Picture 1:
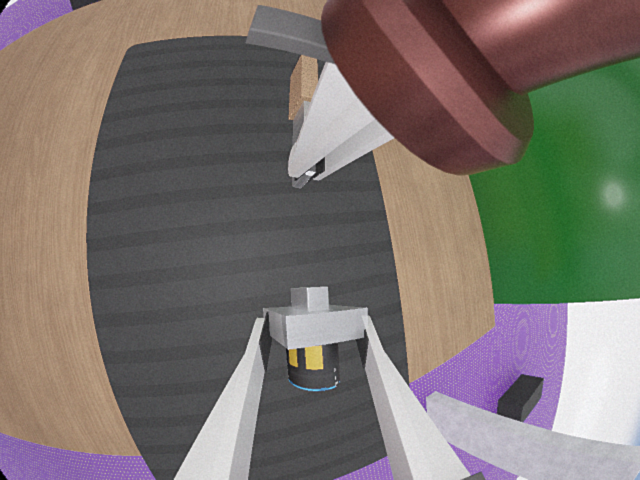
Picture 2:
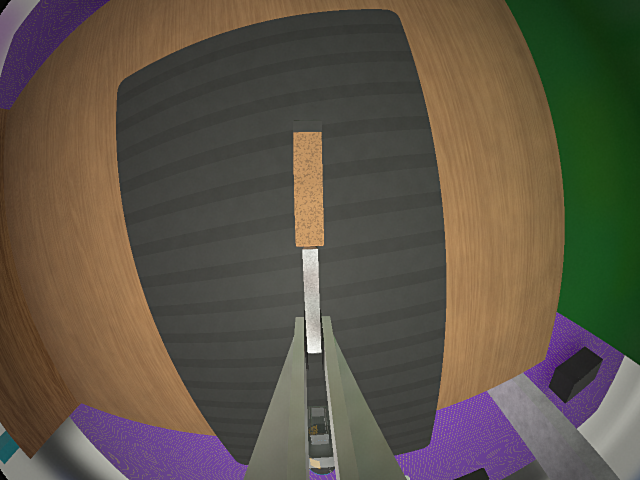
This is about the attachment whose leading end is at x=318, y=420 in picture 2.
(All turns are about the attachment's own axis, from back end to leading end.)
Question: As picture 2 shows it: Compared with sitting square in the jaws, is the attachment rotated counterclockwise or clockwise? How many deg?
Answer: 22° counterclockwise
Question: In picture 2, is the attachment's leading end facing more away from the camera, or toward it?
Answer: toward
